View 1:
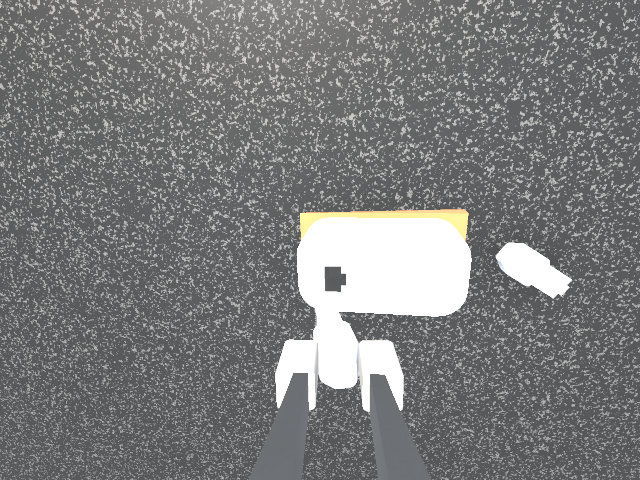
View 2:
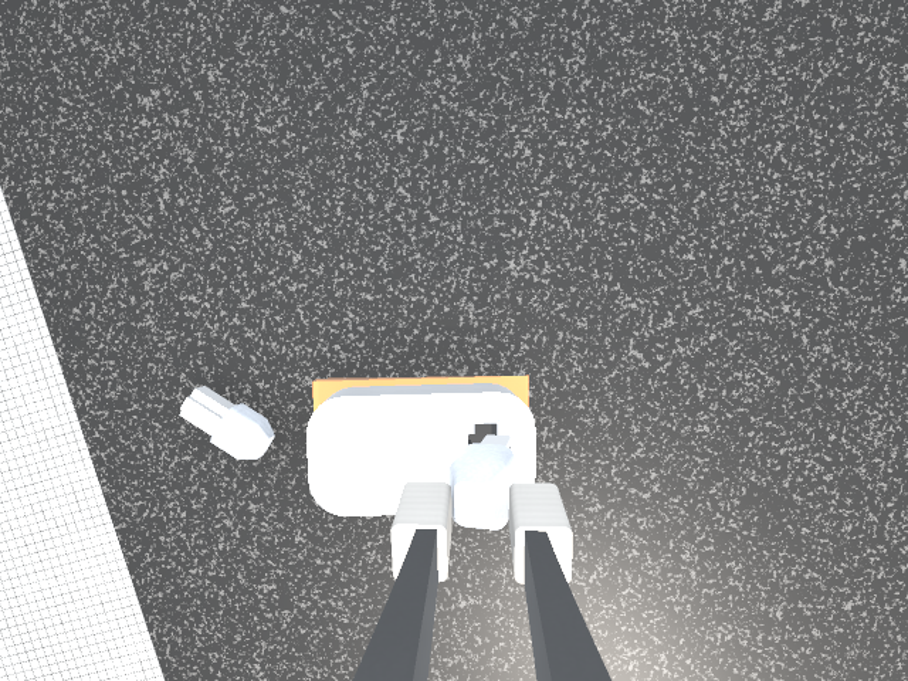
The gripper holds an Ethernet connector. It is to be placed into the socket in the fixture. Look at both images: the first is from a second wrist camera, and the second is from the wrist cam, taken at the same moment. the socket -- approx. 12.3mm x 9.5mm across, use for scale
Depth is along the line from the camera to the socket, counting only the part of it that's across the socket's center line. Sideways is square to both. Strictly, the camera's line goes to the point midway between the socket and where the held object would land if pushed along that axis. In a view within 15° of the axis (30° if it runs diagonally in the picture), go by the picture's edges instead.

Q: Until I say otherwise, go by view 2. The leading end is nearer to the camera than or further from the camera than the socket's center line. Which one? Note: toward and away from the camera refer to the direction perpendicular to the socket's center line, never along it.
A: Nearer

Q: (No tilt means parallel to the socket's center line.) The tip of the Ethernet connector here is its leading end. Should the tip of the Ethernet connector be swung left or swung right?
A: It should be swung left.

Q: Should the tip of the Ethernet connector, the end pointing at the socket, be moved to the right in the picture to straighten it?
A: No

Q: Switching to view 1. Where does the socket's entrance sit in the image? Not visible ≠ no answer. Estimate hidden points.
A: (332,279)

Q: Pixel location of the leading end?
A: (324,318)

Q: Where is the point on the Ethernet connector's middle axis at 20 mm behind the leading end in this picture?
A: (335,350)

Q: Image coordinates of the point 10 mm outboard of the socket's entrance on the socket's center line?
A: (330,289)

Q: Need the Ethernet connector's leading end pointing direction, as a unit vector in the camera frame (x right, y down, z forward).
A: [-0.14, -0.31, 0.94]

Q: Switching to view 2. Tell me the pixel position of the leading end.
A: (499,456)

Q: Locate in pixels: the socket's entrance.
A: (486,442)

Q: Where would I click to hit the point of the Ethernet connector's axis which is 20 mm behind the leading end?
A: (484,483)

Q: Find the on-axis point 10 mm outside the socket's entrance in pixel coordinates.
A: (490,451)

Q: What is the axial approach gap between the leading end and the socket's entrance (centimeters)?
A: 2.8 cm

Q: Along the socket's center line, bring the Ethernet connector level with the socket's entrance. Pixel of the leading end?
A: (486,431)

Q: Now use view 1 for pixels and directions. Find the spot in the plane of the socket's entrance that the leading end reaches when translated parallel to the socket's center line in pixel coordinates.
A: (332,286)
